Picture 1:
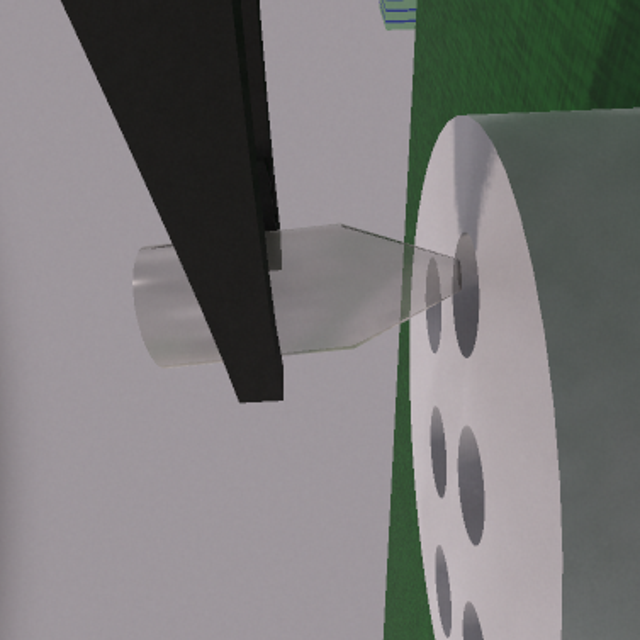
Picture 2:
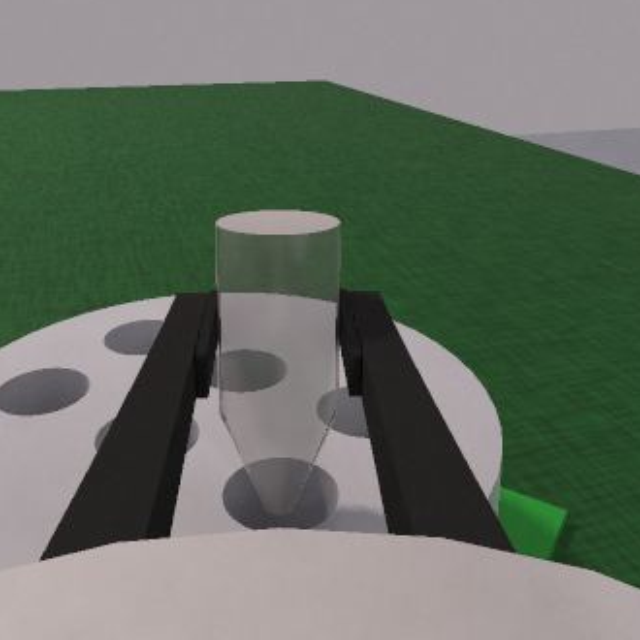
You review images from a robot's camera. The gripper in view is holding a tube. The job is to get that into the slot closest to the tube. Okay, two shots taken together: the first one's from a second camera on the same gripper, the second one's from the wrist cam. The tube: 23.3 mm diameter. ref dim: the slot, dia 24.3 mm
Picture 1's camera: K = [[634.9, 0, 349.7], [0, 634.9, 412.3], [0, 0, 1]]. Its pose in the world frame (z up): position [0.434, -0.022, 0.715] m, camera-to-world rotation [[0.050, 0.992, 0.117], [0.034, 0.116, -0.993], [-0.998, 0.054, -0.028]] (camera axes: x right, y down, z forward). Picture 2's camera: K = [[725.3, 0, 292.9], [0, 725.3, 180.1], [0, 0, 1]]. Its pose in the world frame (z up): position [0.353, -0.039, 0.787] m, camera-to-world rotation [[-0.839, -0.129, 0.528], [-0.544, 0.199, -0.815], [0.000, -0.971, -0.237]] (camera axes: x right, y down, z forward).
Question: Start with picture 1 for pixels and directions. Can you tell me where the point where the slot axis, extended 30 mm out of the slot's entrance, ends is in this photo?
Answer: (311, 303)
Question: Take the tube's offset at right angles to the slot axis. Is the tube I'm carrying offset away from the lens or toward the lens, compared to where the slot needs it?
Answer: It's offset toward the lens.
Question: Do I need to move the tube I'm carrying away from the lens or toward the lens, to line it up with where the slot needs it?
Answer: I need to move it away from the lens.
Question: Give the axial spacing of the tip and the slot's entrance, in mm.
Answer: 2 mm
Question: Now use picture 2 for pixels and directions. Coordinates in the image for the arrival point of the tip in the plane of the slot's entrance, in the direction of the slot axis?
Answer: (279, 515)
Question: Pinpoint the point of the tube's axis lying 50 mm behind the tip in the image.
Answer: (278, 260)
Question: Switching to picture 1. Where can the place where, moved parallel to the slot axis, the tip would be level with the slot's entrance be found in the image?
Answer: (470, 274)
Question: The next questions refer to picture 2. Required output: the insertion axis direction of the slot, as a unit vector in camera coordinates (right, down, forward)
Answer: [0.00, 0.97, 0.24]
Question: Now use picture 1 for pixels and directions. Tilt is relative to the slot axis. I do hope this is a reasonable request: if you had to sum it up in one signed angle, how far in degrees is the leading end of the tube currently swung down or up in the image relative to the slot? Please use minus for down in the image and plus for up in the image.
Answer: +3°
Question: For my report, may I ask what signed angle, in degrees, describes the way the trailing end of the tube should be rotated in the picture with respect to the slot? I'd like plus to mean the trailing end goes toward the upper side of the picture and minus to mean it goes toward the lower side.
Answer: +3°
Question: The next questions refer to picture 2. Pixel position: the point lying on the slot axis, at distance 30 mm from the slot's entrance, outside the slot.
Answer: (280, 361)
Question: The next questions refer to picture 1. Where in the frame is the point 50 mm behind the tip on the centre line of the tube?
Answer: (196, 303)
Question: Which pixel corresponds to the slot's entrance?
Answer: (464, 296)
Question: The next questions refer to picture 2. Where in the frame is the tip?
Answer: (279, 506)
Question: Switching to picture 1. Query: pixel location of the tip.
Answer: (459, 274)
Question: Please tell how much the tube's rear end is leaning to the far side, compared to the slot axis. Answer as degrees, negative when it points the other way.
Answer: 4
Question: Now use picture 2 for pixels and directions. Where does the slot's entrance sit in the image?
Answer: (280, 492)
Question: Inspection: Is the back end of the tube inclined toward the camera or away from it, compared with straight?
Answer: The back end is inclined 6° away from the camera.
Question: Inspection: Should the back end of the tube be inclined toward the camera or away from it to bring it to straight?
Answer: The back end should be inclined 6° toward the camera.
